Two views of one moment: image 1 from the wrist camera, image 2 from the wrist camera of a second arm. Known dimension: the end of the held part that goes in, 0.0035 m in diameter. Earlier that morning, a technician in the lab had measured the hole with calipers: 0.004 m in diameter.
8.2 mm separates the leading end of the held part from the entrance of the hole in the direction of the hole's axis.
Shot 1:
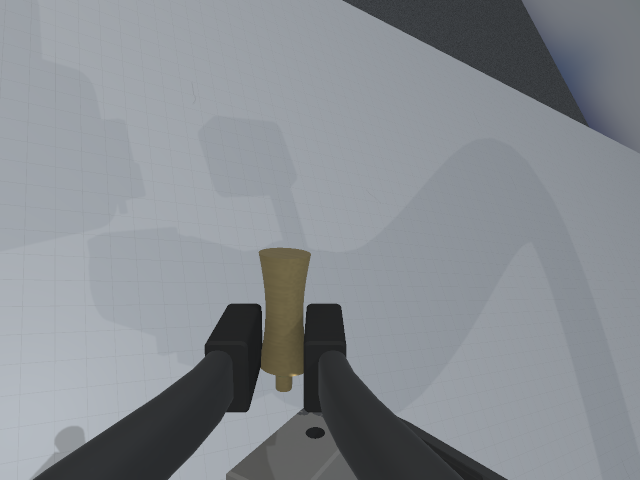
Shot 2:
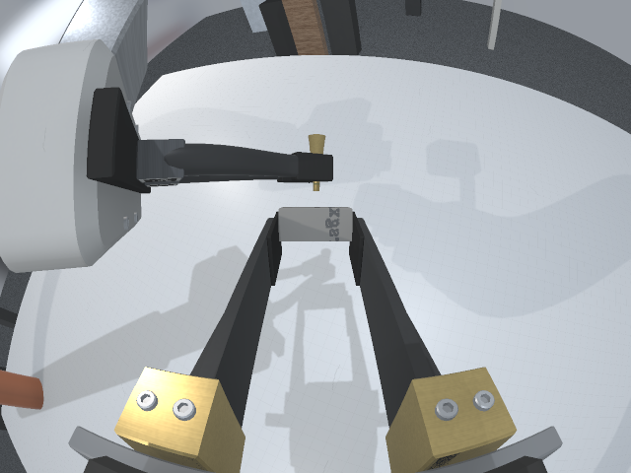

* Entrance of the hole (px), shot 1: (315, 432)
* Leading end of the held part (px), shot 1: (283, 388)
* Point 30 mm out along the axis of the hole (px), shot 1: (315, 294)
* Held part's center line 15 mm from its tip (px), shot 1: (284, 321)
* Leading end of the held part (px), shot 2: (316, 191)
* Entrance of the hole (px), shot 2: (317, 207)
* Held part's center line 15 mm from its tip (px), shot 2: (316, 162)
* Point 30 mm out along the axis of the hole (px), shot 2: (317, 147)
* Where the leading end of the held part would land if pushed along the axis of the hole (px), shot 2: (316, 206)
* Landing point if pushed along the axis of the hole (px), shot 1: (284, 423)
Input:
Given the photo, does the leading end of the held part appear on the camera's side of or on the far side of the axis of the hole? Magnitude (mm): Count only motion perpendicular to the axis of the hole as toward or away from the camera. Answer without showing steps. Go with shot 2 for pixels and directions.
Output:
7.5 mm to the far side
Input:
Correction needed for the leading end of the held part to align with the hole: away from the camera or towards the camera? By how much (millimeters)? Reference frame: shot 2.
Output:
7.5 mm towards
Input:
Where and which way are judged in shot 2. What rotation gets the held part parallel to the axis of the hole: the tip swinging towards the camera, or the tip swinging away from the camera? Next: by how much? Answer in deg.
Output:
1 deg towards
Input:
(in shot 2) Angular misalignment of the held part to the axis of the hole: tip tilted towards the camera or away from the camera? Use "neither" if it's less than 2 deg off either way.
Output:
neither
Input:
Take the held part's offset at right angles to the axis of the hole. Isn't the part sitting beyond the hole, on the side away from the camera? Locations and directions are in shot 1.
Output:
Yes
